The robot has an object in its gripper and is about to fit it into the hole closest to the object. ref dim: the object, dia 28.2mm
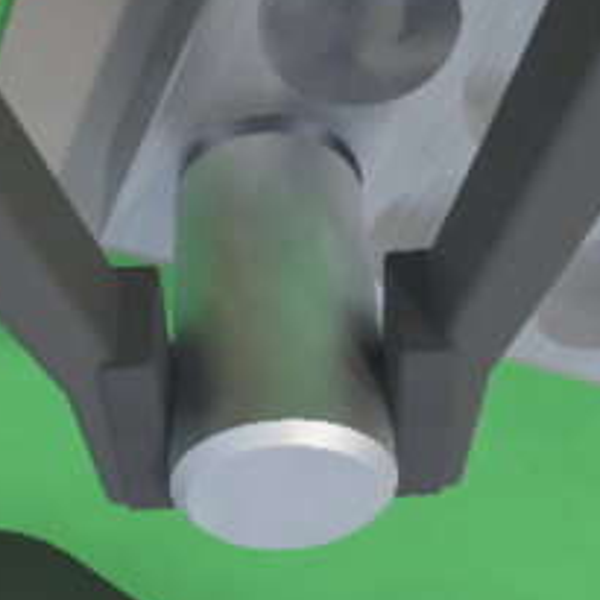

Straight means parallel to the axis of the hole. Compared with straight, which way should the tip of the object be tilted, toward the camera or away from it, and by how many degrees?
Away from the camera, 3°
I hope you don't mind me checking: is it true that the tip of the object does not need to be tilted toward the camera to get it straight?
Yes
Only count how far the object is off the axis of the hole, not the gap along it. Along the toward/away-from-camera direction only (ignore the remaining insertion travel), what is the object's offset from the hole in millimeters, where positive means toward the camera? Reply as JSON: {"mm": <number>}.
{"mm": 1.0}
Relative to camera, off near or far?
Near
